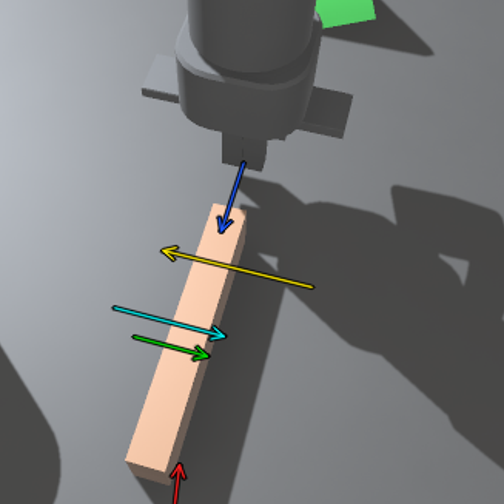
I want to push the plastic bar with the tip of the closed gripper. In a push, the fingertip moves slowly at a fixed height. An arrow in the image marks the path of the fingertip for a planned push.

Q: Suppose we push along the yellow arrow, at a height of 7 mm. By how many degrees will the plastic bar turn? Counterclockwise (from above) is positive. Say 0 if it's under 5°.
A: 35
